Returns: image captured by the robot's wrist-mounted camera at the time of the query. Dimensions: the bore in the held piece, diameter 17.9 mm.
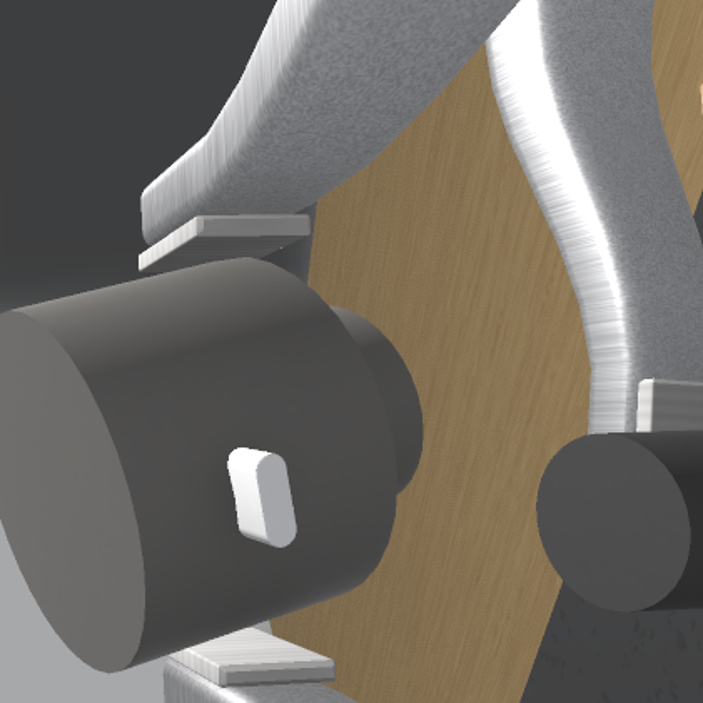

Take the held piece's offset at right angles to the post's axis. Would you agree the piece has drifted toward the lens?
No
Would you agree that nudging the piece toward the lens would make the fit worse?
No
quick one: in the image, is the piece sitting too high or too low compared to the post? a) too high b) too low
a
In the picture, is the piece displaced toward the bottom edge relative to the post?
No
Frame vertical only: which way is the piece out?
Toward the top
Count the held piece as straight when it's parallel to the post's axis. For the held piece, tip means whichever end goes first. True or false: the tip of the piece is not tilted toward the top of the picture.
False
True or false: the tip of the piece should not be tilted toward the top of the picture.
True
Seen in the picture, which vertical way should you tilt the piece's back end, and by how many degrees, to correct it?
Up, 13°
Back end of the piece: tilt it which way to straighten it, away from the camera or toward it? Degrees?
Away from the camera, 7°
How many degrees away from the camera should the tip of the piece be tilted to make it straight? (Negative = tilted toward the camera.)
-7°
